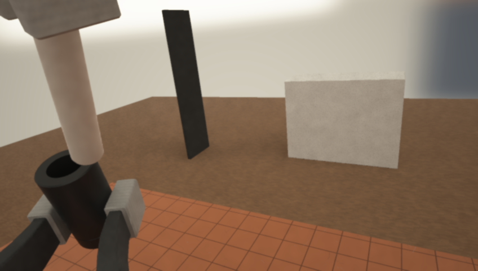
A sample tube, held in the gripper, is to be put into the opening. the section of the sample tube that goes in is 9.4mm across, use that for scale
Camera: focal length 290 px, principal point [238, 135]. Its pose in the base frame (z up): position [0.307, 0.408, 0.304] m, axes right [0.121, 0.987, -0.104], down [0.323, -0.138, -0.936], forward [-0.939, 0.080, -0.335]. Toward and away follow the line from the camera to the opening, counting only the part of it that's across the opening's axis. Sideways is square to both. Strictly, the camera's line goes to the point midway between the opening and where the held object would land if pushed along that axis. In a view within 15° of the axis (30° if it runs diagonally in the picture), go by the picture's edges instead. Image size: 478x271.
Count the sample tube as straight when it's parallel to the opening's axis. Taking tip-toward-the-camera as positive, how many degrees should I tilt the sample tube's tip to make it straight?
11 degrees
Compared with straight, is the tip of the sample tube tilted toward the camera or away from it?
The tip is tilted 11° away from the camera.
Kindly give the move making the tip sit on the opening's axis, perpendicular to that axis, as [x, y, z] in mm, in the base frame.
[-2.0, -9.7, 0.7]
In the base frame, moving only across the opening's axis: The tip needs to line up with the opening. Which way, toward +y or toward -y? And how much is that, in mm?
-y, 9.7 mm
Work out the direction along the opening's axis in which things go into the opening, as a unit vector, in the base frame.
[-0.31, 0.00, -0.95]
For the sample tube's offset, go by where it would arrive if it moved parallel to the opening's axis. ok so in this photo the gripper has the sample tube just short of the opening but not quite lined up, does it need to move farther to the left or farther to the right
farther to the left
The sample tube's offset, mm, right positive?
7.2 mm
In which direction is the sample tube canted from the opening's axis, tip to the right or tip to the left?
left
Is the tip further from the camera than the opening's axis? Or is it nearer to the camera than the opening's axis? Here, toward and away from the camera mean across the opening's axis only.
nearer
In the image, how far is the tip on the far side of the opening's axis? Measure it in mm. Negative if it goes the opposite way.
-6.8
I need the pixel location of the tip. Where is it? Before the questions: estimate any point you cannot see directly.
[88, 155]
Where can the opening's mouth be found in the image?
[64, 165]
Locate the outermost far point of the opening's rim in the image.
[60, 157]
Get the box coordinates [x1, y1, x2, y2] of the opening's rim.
[46, 154, 83, 178]
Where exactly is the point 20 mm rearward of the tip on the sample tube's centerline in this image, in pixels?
[75, 104]
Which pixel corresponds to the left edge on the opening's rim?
[46, 173]
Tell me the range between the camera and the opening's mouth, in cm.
11.2 cm
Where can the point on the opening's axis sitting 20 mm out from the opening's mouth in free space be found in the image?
[35, 115]
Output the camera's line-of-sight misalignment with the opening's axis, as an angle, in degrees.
56°
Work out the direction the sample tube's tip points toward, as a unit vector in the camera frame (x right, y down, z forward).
[-0.16, 0.74, 0.66]
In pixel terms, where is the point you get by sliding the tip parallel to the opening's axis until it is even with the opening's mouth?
[93, 165]
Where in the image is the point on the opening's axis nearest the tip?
[58, 155]
